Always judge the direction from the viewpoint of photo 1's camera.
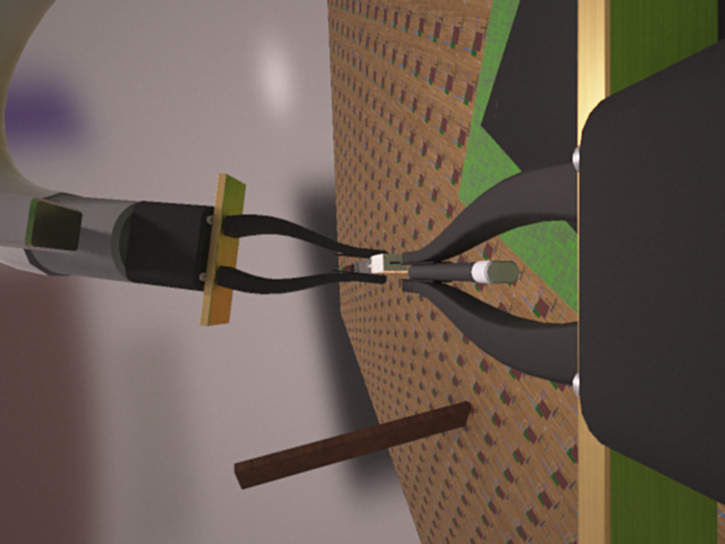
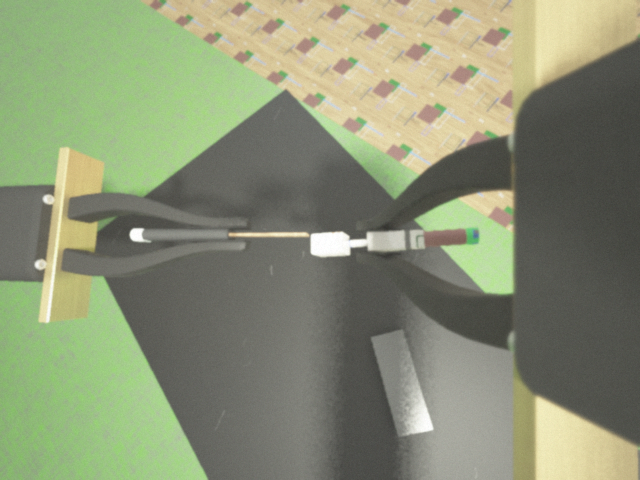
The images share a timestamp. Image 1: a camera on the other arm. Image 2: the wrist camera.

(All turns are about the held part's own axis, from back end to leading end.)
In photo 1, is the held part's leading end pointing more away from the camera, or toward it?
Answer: Toward

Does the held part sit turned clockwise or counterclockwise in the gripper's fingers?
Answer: Counterclockwise

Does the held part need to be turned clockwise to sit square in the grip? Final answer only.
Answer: Yes
